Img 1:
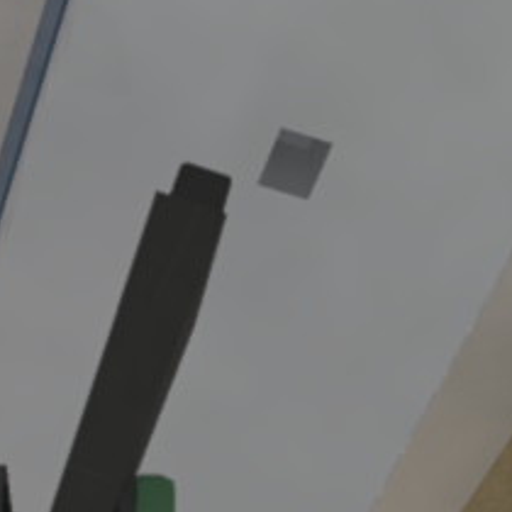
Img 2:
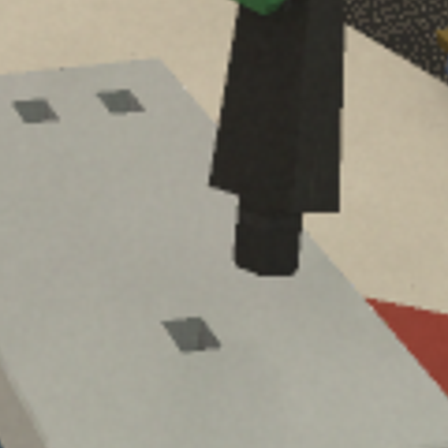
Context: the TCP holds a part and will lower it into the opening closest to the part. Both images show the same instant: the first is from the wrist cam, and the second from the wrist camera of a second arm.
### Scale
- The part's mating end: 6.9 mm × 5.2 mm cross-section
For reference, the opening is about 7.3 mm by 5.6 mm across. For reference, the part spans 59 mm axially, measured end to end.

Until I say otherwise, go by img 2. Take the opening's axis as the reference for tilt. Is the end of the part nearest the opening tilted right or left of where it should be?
right
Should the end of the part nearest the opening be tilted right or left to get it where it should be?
left
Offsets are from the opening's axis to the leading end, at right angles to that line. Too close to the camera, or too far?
Too far.
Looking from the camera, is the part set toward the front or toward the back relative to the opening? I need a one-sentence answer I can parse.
It is set toward the back.
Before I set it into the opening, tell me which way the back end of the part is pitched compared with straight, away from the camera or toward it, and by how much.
Away from the camera by 21°
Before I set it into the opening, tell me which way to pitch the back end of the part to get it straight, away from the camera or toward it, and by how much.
Toward the camera by 21°
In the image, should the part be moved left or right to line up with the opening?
Left
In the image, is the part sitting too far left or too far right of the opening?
Right
